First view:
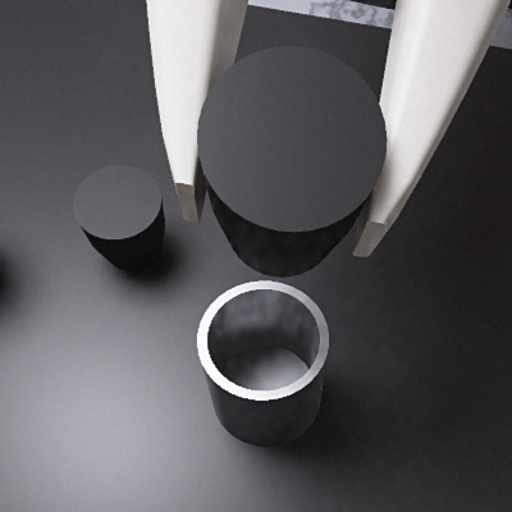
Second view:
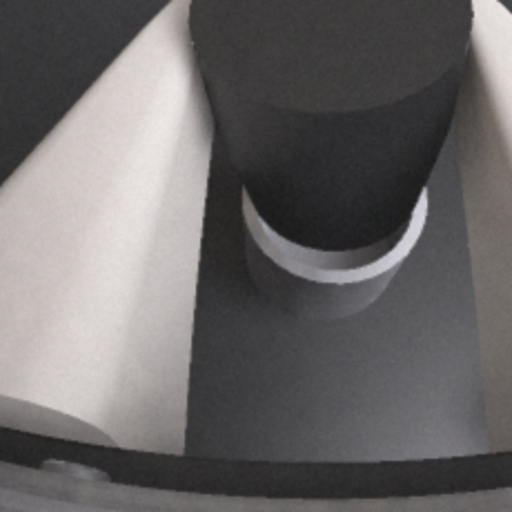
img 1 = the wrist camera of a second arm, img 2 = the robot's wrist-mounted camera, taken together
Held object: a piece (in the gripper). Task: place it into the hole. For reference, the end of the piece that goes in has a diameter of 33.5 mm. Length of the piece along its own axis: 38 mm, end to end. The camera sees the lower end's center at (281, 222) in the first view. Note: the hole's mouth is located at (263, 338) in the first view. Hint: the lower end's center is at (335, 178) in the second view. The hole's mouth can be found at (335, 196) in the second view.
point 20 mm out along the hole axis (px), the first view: (261, 303)
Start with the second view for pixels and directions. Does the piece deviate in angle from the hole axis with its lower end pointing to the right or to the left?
right
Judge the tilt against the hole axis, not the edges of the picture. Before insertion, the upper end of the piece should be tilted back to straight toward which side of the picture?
Right
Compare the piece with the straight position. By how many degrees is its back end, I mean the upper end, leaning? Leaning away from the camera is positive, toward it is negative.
+12°
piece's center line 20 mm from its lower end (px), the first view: (286, 183)
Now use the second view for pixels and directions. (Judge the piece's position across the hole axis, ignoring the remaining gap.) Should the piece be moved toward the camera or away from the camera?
away from the camera
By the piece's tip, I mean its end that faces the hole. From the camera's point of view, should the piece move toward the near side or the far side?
Toward the far side.
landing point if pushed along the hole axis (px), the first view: (281, 306)
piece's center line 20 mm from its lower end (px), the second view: (333, 98)
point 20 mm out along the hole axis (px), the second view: (344, 161)
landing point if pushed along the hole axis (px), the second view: (318, 246)
